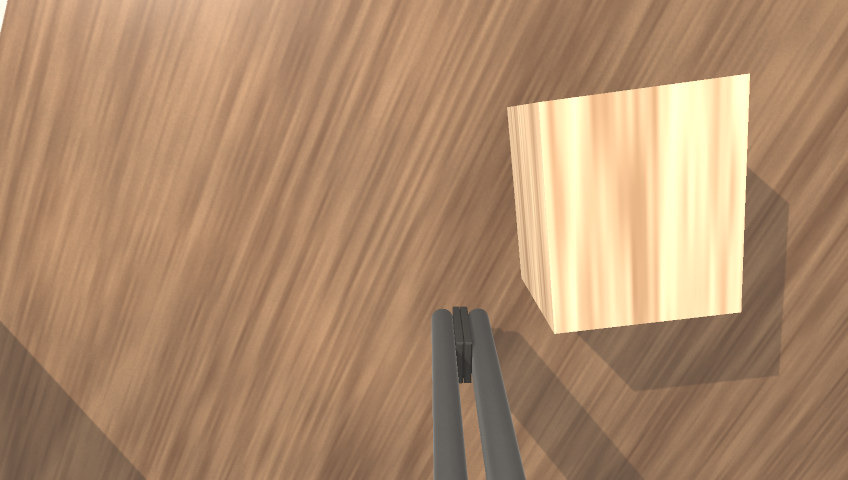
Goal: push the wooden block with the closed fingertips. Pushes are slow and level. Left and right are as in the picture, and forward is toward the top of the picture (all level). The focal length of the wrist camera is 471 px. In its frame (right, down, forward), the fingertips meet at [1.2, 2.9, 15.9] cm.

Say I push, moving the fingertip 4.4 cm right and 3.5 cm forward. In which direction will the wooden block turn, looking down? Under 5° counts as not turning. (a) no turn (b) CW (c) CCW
c

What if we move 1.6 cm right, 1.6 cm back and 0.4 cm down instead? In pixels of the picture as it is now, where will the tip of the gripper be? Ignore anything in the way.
[503, 363]
